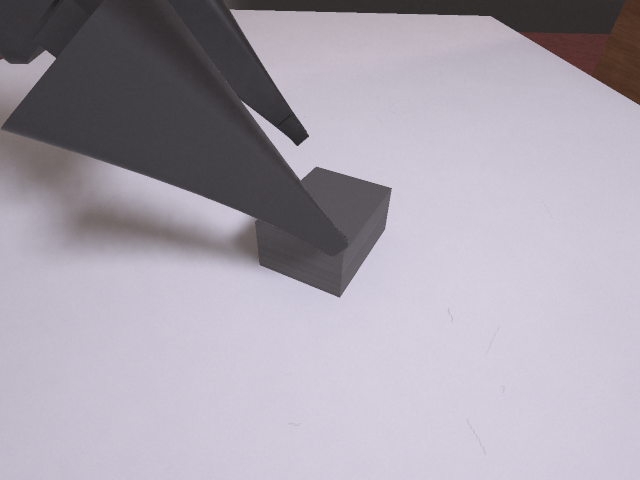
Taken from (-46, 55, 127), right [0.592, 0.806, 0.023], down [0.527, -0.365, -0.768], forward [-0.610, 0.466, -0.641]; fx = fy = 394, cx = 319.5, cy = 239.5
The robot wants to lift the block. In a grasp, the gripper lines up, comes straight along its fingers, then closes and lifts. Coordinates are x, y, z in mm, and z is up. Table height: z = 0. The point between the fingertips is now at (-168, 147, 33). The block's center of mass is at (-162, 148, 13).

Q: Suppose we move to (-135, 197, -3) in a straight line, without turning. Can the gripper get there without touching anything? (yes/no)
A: no
